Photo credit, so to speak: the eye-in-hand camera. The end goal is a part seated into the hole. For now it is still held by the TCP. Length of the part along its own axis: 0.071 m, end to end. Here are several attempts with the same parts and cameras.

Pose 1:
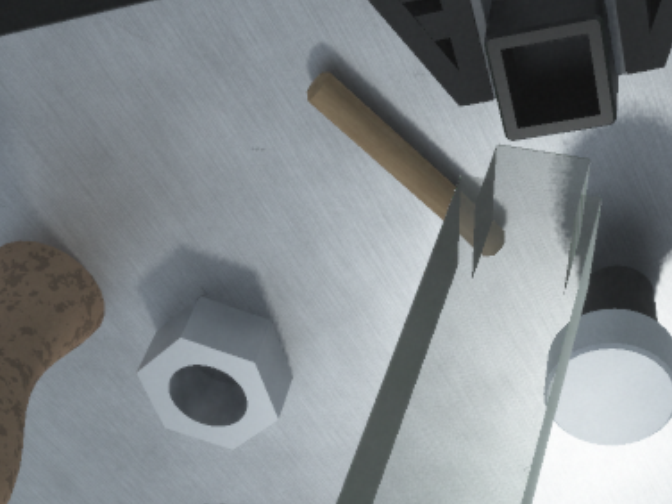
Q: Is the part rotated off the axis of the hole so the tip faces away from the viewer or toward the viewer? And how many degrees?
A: 3° toward
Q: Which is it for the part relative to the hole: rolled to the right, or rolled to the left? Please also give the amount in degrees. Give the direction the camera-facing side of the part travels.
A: 15° right
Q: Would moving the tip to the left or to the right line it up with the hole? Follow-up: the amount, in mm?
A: 0 mm

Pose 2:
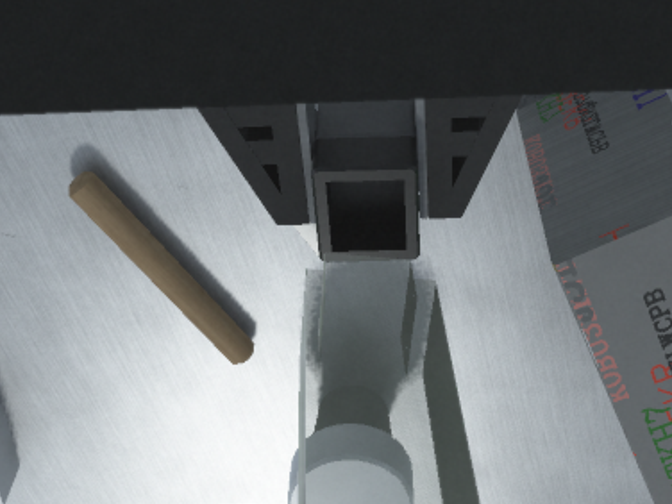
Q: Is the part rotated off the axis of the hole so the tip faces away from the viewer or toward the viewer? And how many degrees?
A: 7° away
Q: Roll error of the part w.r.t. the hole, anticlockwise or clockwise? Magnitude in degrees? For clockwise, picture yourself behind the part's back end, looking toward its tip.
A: 9° clockwise
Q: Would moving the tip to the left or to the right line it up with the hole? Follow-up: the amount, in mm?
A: 0 mm
